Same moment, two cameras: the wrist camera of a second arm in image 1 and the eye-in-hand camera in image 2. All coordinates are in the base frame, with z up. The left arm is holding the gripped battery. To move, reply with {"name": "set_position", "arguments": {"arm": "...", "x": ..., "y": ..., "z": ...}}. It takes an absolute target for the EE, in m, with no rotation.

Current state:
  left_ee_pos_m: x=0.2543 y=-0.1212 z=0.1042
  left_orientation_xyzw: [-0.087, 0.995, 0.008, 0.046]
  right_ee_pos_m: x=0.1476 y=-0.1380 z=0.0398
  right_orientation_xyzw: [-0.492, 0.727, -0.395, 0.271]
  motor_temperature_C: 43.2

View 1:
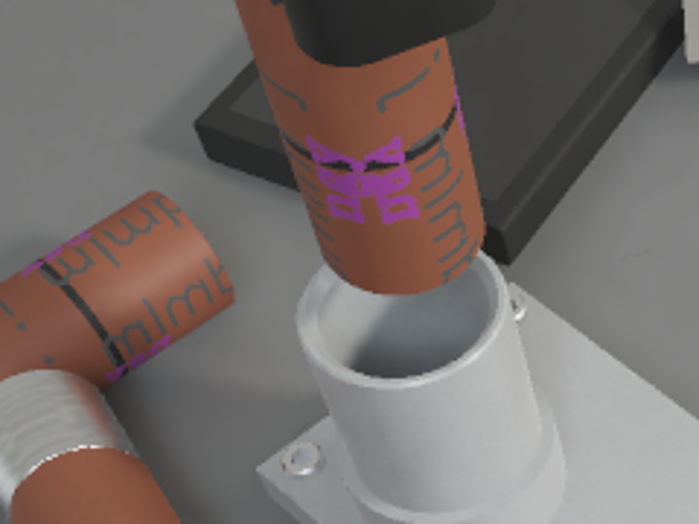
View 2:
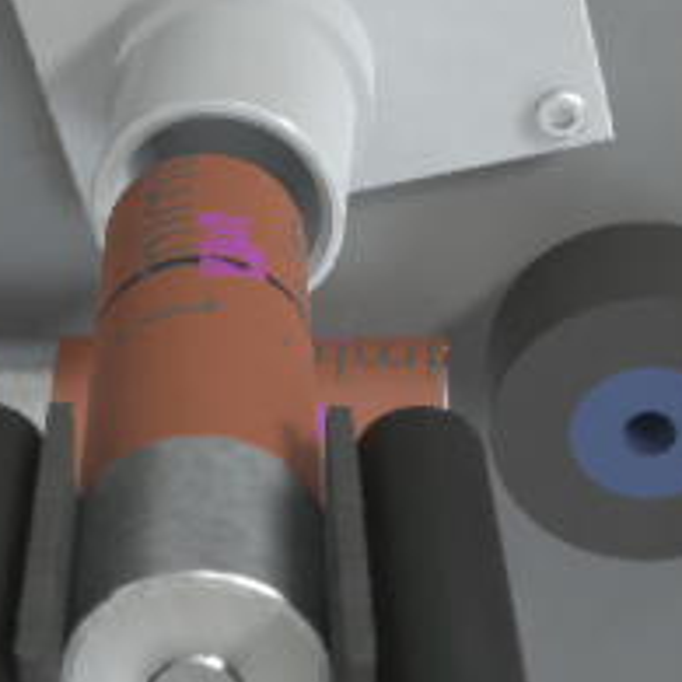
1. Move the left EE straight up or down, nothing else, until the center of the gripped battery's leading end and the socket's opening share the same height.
{"name": "set_position", "arguments": {"arm": "left", "x": 0.2543, "y": -0.1212, "z": 0.0930}}
